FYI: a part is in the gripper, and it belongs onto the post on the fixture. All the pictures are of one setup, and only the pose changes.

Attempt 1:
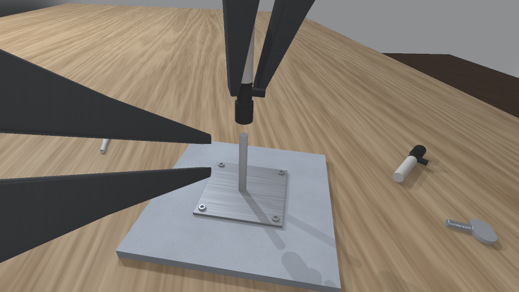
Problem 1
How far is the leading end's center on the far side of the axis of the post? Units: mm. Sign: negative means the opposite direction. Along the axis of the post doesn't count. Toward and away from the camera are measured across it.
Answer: 0.0
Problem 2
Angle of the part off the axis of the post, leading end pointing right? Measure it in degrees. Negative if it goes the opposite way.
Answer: 0
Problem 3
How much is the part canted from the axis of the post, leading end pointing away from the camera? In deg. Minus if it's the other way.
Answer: 0

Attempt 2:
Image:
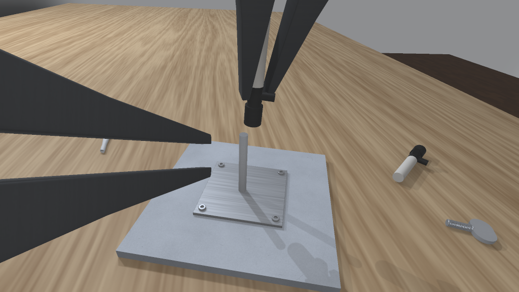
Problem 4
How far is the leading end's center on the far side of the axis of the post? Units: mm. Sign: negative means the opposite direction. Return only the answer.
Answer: 3.3
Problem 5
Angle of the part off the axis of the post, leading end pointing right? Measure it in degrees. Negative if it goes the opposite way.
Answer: -2
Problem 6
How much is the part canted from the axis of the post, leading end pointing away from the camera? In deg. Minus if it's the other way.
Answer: 0

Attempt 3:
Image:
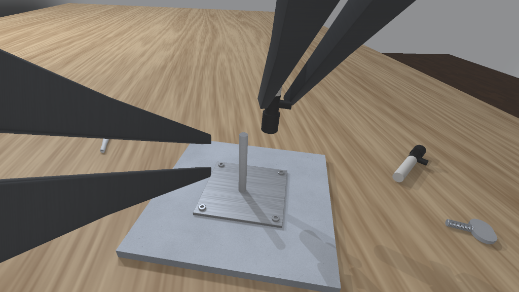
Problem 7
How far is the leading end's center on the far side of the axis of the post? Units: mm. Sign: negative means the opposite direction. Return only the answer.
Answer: 8.0
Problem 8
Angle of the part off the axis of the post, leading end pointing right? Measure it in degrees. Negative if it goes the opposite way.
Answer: -2
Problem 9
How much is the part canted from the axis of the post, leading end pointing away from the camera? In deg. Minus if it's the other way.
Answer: -1

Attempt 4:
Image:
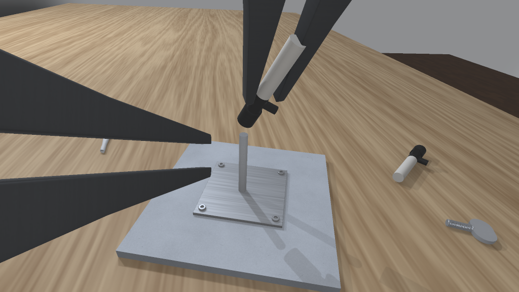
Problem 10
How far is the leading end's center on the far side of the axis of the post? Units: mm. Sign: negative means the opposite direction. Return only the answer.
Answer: 2.7
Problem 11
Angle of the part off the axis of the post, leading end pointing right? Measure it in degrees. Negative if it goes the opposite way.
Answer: -22
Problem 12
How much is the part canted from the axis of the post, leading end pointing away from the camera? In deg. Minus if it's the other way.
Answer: 22

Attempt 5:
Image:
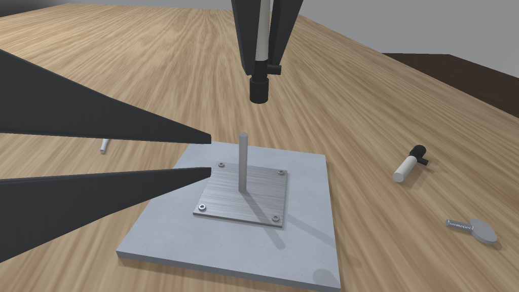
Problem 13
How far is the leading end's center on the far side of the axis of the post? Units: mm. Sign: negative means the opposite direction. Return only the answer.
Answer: 3.1
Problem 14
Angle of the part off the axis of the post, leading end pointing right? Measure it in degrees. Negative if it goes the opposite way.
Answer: 2
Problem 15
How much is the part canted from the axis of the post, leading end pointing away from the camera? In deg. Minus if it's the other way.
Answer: 6

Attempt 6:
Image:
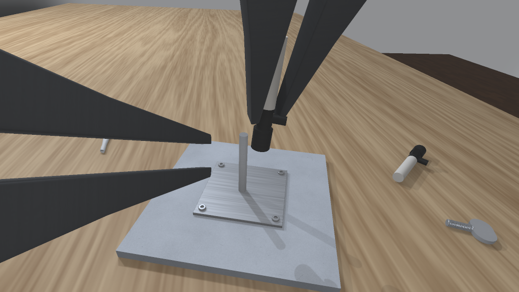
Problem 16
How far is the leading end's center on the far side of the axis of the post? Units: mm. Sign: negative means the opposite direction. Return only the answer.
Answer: -18.1
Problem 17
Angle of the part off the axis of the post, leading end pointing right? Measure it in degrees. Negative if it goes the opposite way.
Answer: -5
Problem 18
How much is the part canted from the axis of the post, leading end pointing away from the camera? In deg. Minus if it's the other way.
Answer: -4
